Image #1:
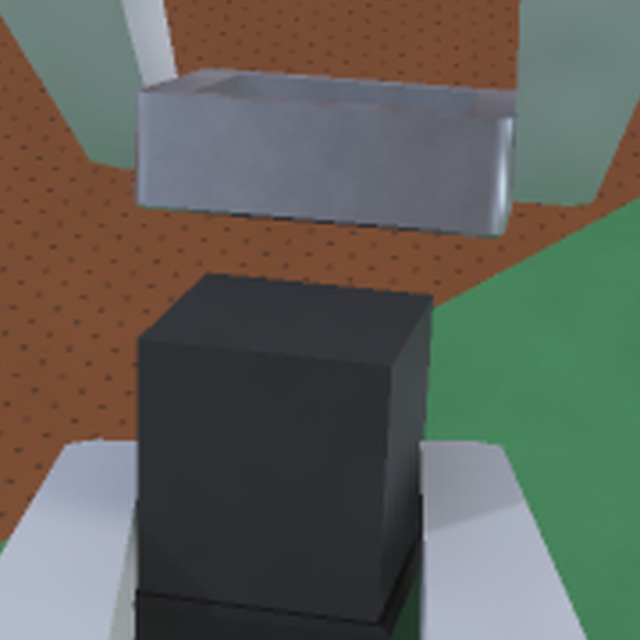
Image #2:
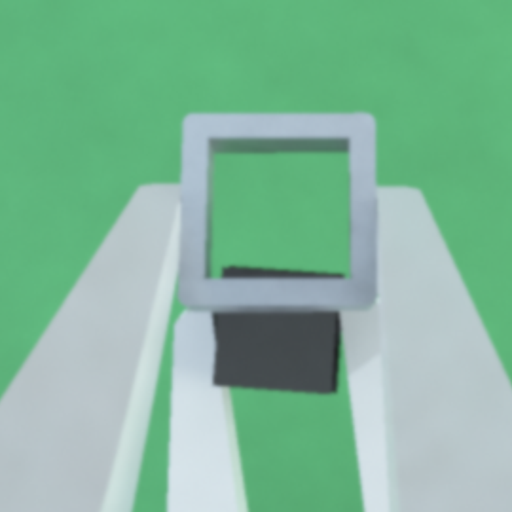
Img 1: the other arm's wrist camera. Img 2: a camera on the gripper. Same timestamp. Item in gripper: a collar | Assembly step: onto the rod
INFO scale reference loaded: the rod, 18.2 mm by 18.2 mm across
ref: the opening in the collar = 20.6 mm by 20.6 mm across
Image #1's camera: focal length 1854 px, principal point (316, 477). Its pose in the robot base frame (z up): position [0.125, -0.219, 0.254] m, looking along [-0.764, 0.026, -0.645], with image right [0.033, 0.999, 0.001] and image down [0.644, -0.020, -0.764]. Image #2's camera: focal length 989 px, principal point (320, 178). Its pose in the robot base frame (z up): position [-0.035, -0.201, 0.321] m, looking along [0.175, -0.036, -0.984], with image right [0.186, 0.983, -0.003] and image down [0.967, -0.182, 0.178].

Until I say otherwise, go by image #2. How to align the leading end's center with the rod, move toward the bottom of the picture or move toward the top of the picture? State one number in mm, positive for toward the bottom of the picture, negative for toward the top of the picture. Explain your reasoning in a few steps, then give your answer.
Leading end at (280, 218), rod at (275, 330)
Gap along the axis ≈ 5.0 mm
Pushed straight on, it lands at (282, 222)
Its miss has a component of 108.0 px toward the top of the picture
Scale that way ≈ 6.5 px/mm
Offset = 108.0 / 6.5 = 16.6 mm
=> 16.6
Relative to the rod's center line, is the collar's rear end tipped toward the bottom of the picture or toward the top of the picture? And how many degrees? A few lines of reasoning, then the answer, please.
Leading end at (280, 218)
10 mm back along its center line: (277, 204)
If it were straight, that would be at (277, 211)
The difference has a component of 7.0 px toward the top of the picture
At about 7.07 px/mm, that's 7.0 / 7.07 = 1.0 mm
Its rear end leans asin(1.0 / 10) = 6° that way, so its leading end points toward the bottom of the picture
=> Up, 6 degrees
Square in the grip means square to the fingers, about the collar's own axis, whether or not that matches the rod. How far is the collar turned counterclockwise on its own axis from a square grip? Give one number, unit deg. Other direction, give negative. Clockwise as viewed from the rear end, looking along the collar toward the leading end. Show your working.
Across its leading end, its midline runs from (188, 219) to (373, 218)
Square in the fingers, that would run from (188, 217) to (373, 220)
So it's rolled about 1° counterclockwise
=> 1
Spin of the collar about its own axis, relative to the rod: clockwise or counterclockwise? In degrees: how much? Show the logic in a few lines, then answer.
Across its leading end, its midline runs from (188, 219) to (373, 218)
Matched to the rod, that would run from (188, 212) to (373, 225)
So it's rolled about 4° counterclockwise
=> Counterclockwise, 4 degrees
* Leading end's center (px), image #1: (338, 199)
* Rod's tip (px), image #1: (292, 315)
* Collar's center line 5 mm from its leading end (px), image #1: (342, 136)
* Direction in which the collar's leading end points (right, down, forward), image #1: [-0.06, 0.96, 0.28]
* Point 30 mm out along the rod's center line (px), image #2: (261, 333)
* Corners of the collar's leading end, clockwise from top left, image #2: (191, 130), (372, 130), (374, 311), (185, 311)
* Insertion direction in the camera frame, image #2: [0.01, 0.14, 0.99]
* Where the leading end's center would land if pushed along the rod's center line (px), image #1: (335, 258)
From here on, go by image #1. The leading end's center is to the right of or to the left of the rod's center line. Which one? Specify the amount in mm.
Right, 3.1 mm
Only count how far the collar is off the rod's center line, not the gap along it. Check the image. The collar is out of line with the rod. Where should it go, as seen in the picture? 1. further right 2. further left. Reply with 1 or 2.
2
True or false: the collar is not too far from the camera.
False
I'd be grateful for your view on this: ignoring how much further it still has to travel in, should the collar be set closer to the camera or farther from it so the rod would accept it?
closer
